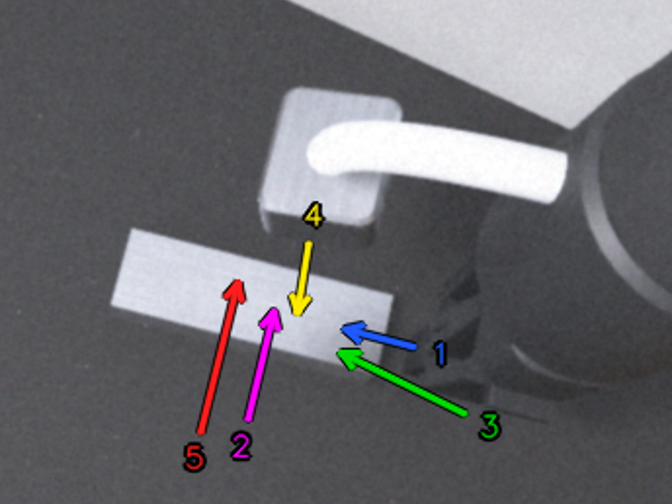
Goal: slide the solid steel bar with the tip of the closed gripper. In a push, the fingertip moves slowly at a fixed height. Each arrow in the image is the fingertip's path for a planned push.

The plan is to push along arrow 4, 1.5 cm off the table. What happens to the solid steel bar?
It slides, and turns clockwise by about 20° (seen from above).
